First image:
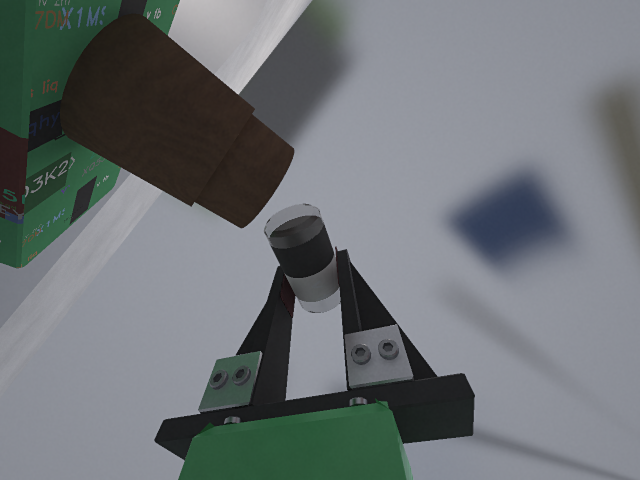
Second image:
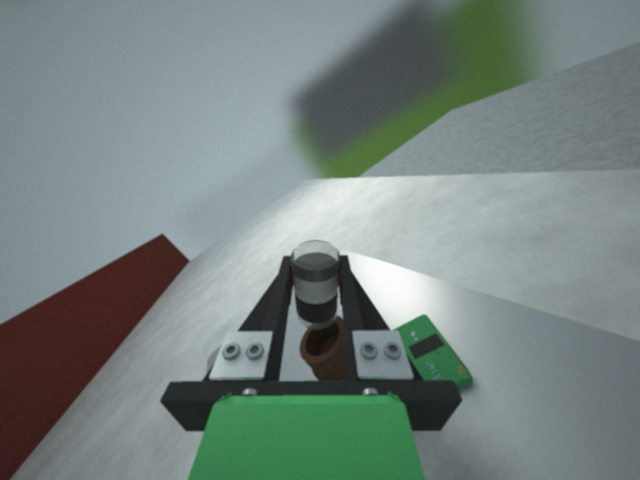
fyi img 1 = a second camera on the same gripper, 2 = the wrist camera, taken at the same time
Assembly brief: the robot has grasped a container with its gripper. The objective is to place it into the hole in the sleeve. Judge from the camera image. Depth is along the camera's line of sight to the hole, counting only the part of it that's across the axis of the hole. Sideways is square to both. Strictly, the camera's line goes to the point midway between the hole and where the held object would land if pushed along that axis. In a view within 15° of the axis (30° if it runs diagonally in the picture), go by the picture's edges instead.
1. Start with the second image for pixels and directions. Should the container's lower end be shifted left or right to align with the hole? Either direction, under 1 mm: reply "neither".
left

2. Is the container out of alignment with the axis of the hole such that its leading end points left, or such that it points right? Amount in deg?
left, 23°

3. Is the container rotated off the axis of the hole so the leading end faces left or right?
left

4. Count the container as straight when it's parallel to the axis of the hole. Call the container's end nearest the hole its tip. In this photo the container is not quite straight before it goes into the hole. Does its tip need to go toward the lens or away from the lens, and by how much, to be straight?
Toward the lens, 23°

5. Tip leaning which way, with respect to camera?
Away from the camera.

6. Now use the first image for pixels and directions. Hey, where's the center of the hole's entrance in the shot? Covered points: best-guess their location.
[265, 187]

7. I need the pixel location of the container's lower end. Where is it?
[289, 216]

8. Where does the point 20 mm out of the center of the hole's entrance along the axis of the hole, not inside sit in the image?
[305, 215]

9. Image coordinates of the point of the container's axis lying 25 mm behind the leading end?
[308, 259]

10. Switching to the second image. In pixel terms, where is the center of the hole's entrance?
[321, 336]

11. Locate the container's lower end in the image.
[317, 313]

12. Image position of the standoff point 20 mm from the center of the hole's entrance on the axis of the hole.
[305, 317]

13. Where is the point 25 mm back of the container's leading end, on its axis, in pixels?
[316, 286]

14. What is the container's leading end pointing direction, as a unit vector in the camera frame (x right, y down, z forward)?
[0.01, 0.84, 0.54]

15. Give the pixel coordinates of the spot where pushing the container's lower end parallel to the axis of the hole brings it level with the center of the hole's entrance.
[329, 329]

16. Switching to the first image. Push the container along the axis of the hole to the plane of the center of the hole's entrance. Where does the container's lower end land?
[257, 194]

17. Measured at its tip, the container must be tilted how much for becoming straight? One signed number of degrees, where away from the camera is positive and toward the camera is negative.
+9°
